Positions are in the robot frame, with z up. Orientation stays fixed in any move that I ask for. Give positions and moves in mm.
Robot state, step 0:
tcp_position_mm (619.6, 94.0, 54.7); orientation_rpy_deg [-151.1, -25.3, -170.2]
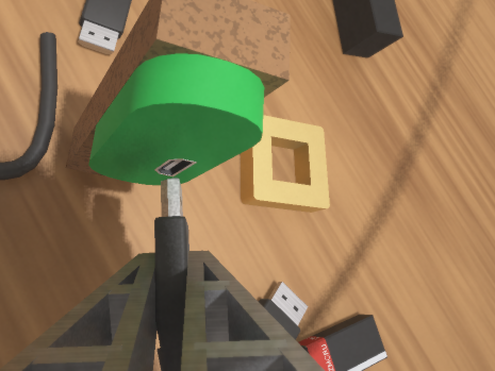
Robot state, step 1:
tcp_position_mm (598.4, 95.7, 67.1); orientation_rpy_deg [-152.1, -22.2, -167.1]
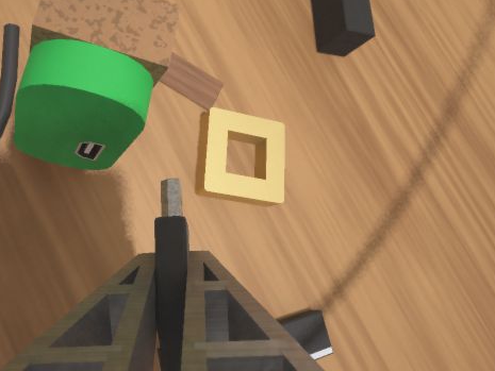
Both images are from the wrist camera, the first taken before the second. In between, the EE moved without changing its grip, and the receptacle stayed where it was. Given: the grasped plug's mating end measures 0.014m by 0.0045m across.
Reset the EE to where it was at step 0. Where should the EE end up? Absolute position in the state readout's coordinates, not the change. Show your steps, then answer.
Now at (598.4, 95.7, 67.1)
Move by (21.2, -1.7, -12.4)
x: 598.4 + 21.2 = 619.6
y: 95.7 - 1.7 = 94.0
z: 67.1 - 12.4 = 54.7
Final answer: (619.6, 94.0, 54.7)
